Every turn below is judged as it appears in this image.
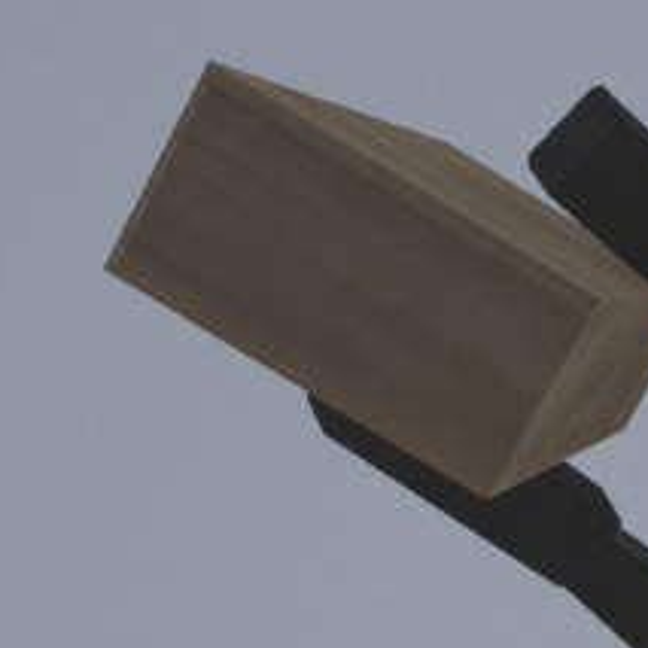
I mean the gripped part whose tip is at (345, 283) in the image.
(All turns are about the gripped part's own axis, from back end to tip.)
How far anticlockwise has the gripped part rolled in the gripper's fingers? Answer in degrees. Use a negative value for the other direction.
14.8
